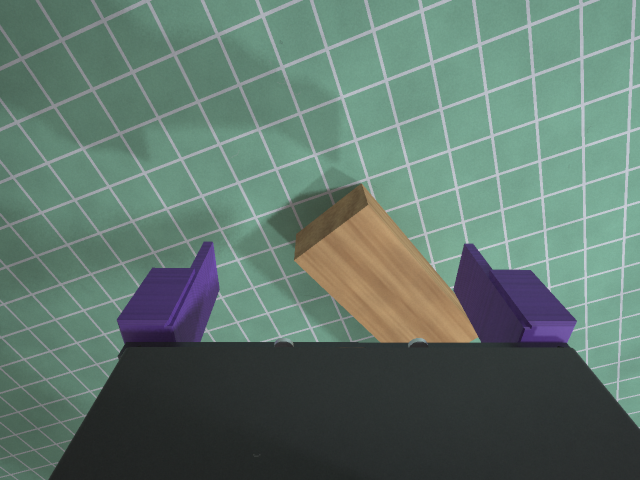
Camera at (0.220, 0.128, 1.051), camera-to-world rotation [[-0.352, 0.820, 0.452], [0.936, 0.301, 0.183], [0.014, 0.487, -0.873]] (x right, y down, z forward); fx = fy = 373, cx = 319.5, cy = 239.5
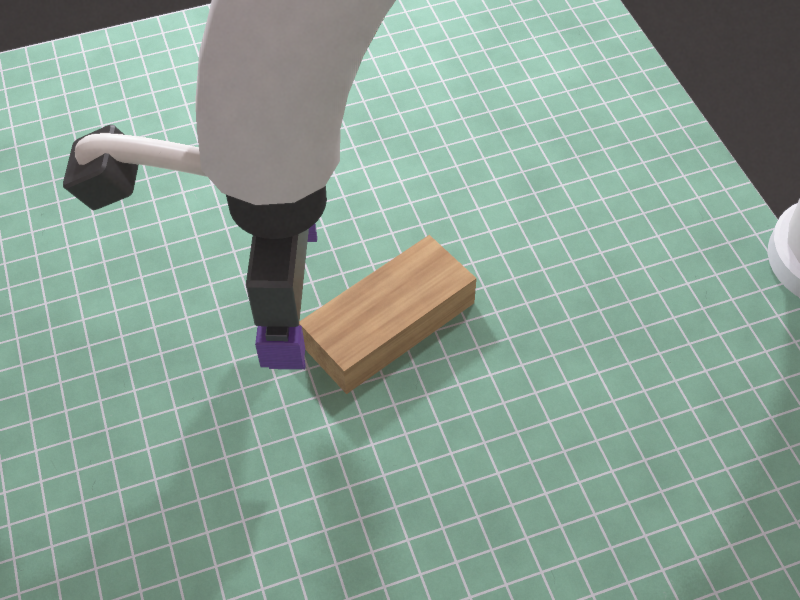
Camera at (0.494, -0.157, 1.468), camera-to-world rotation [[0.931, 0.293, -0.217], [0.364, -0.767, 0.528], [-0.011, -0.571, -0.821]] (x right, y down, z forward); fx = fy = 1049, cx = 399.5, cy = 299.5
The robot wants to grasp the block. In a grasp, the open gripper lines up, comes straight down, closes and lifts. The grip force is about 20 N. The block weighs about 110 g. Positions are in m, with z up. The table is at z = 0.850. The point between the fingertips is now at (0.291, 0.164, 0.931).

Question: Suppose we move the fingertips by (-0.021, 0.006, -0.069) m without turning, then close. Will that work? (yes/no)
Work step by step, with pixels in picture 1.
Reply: Open fingertips: (268, 164) and (445, 166)
Their height above the table: 0.012 m
Way in: clear.
Between the pads: nothing. They close 0.004 m to the side of it.
Answer: no

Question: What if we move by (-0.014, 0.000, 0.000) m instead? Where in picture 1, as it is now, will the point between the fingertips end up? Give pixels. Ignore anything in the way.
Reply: (352, 237)

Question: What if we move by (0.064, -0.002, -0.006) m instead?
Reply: (281, 365)

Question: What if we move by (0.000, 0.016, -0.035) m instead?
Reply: (364, 236)

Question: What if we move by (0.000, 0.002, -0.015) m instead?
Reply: (339, 247)
